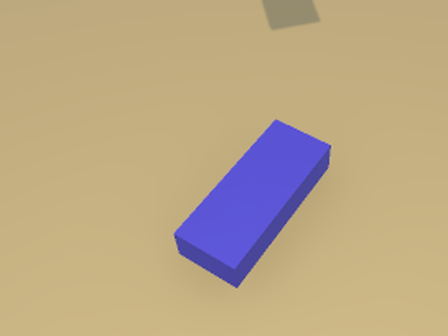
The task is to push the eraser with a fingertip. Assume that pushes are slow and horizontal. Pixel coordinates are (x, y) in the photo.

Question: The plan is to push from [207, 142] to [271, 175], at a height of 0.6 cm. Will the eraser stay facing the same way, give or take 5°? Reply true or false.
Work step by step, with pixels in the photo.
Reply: In the photo, it goes mostly right.
The center of mass is at [257, 197].
The push's line passes above the center of mass.
Pushing right, above the center of mass, turns it clockwise.
Answer: false
